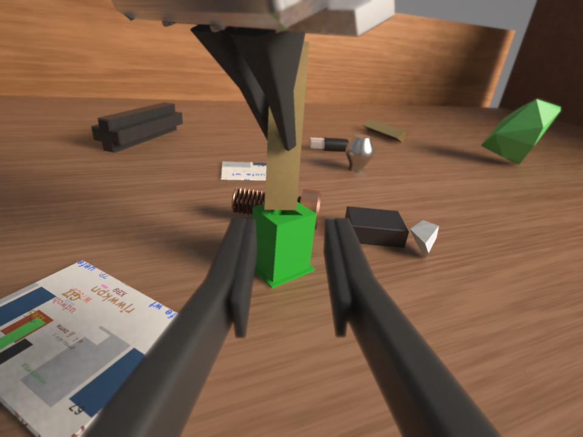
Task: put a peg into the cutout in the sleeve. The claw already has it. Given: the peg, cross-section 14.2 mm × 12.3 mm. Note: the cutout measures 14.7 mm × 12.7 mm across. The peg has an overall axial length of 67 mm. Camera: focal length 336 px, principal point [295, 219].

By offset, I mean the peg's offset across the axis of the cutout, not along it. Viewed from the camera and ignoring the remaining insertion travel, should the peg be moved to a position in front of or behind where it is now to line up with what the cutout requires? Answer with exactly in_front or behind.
behind
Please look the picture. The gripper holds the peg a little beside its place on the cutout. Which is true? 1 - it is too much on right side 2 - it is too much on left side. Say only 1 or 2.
2
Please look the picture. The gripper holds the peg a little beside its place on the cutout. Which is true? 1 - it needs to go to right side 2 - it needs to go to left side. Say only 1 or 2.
1
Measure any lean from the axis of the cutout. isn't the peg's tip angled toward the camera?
yes
